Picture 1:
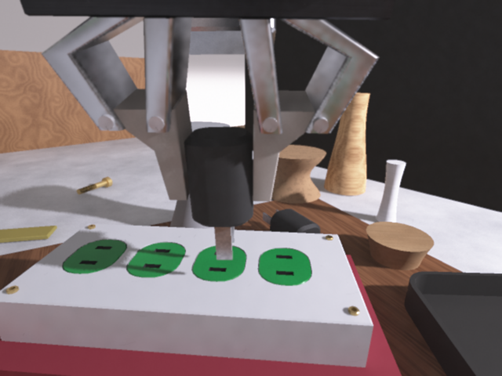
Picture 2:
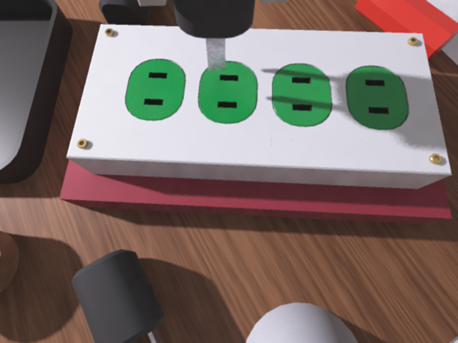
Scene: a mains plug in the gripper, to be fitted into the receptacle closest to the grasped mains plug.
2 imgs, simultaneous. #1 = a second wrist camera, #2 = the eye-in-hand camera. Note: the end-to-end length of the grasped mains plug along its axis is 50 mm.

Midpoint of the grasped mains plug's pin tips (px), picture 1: x=226, y=250
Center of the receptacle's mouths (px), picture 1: x=220, y=261
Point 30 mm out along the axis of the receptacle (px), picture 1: x=218, y=200
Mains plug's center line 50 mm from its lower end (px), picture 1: x=219, y=132
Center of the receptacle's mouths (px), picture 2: x=228, y=91
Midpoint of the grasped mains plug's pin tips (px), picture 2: x=217, y=55
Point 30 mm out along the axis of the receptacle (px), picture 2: x=225, y=31
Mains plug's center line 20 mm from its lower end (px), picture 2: x=214, y=6
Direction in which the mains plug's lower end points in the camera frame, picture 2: [-0.01, 0.36, 0.93]
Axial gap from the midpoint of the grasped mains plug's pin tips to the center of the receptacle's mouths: 10.8 mm
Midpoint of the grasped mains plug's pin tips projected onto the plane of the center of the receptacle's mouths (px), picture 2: x=218, y=74
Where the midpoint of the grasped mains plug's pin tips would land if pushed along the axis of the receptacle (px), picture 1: x=226, y=271
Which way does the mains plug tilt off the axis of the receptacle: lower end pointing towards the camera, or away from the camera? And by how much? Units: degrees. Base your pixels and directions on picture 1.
Away, 3°
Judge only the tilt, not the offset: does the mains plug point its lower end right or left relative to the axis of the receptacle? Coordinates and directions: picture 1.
Right
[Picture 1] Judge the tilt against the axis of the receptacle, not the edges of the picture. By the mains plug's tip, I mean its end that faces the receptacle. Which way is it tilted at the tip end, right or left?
right
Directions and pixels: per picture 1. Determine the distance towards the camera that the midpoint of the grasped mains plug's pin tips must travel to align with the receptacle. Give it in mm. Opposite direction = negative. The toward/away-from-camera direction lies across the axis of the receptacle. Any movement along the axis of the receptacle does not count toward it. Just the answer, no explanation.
-8.3
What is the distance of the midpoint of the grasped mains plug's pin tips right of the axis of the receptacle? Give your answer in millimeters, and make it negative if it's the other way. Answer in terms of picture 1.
2.8
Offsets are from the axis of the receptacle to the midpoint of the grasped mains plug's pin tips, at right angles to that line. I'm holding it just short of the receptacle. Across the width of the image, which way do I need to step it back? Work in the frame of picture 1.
To the left.
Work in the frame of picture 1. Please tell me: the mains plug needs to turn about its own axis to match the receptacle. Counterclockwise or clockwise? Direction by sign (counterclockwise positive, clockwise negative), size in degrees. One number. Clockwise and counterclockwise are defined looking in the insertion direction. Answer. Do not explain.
-4
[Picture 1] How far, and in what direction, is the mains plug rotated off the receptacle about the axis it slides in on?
4 degrees counterclockwise
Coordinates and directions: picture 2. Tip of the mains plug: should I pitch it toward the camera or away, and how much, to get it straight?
Away, 3°
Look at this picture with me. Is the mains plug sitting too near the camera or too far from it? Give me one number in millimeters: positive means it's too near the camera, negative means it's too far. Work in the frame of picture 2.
-8.1 mm
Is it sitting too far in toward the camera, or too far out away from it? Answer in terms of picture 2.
Too far out away from it
